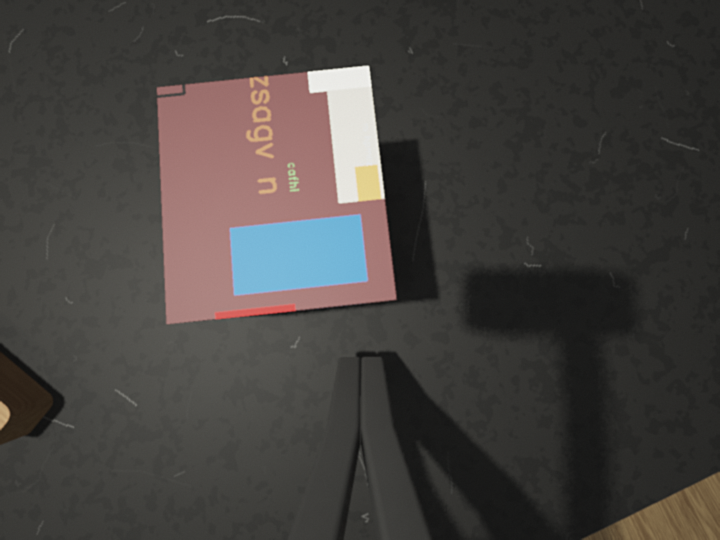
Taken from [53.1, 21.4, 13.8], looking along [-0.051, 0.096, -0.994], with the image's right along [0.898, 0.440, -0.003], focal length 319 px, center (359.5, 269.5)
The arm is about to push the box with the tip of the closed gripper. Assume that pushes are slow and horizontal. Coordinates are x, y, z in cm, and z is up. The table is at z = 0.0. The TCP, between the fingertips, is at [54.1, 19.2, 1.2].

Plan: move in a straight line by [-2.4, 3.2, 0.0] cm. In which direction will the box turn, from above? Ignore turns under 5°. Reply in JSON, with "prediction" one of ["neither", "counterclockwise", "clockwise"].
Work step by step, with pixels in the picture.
The push goes from [360, 367] to [342, 267].
In the picture, it goes mostly up.
The center of mass is at [291, 214]. Projected to the push's height, it's at [298, 223].
The push's line passes right of the center of mass.
Pushing up, right of the center of mass, turns it counterclockwise.
Answer: {"prediction": "counterclockwise"}
